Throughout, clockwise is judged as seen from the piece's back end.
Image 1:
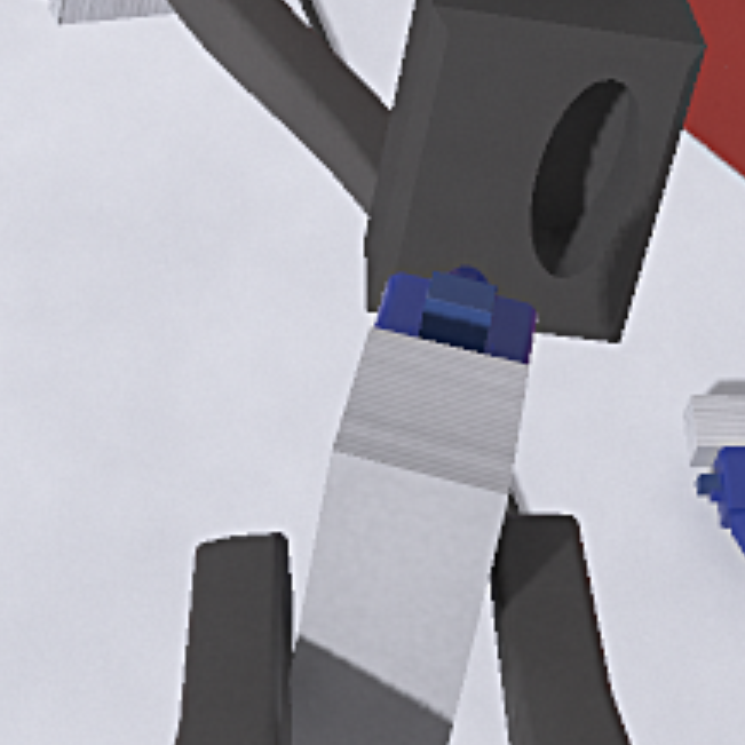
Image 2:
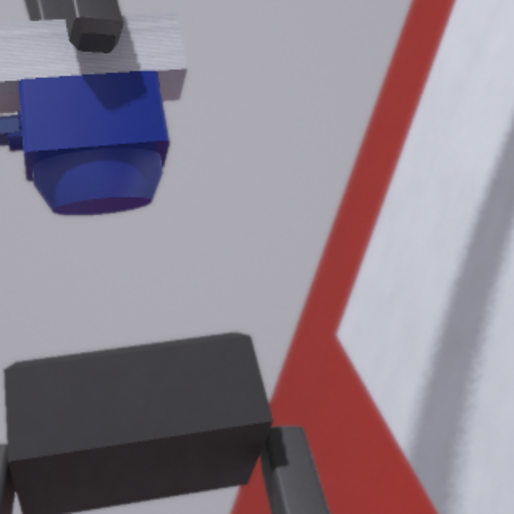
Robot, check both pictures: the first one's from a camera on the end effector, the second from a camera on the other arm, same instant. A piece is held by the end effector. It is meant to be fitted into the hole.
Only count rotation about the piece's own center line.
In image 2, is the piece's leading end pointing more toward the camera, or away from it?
toward

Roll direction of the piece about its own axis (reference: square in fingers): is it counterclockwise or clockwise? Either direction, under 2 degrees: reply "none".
clockwise

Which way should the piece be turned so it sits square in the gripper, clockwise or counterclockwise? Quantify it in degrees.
counterclockwise, 13 degrees
